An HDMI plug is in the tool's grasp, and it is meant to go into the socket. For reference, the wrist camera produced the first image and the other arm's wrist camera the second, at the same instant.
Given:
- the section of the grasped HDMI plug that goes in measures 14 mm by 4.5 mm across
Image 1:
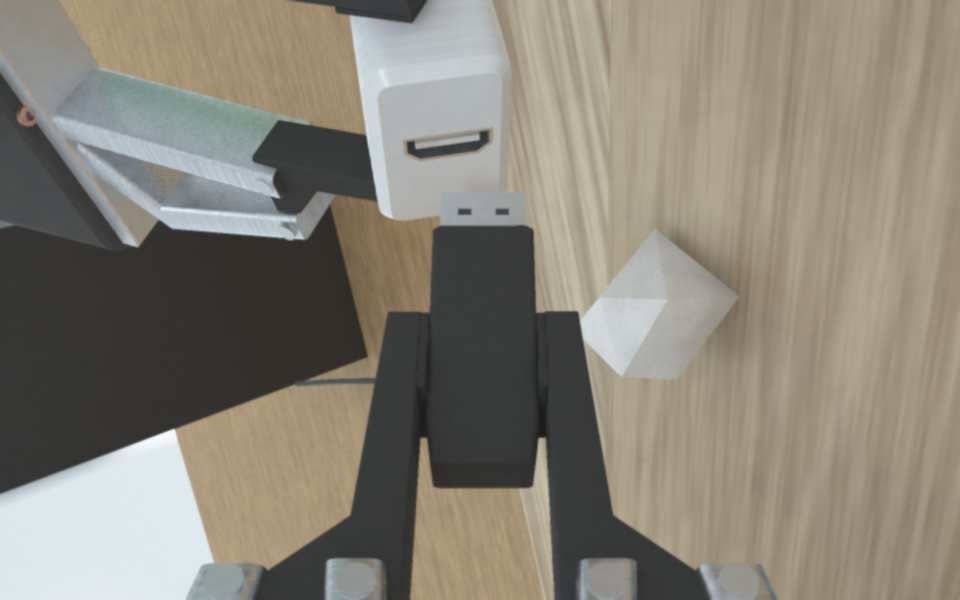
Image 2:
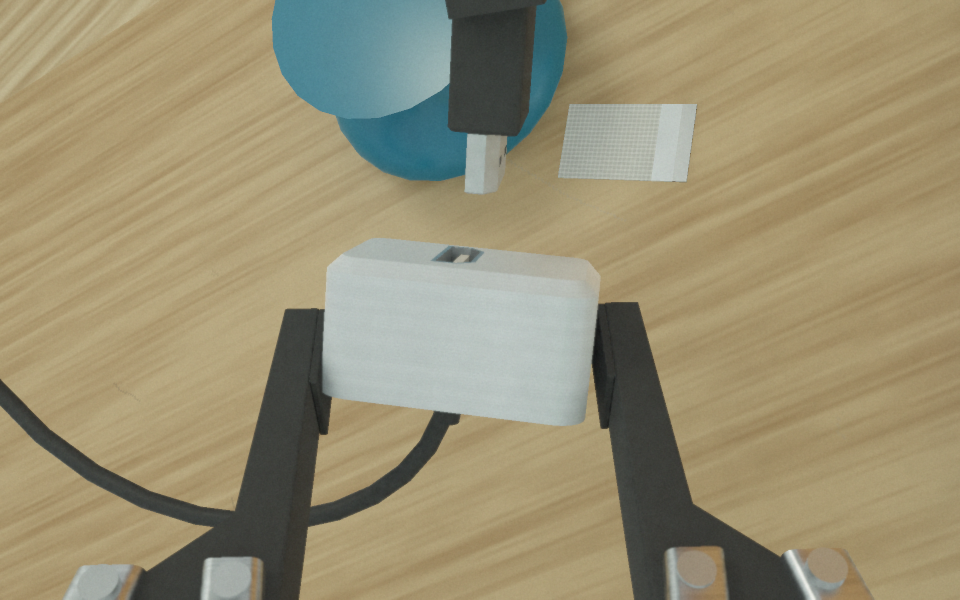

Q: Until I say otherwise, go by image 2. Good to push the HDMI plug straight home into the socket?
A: No. Tilt the HDMI plug's back end 11° away from the camera, pivoting on its tip. Move the HDMI plug 0.0030 m left and 0.0037 m toward the camera. Then guide it straight in.
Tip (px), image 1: (483, 199)
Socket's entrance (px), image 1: (448, 145)
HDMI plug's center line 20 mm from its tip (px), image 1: (483, 299)
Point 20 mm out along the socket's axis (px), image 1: (469, 237)
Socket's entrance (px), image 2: (460, 255)
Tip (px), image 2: (486, 182)
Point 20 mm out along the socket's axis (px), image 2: (470, 119)
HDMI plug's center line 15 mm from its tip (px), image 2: (492, 81)
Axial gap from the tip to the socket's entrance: 0.0109 m
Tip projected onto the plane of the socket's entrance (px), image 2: (480, 253)
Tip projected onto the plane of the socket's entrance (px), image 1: (471, 151)
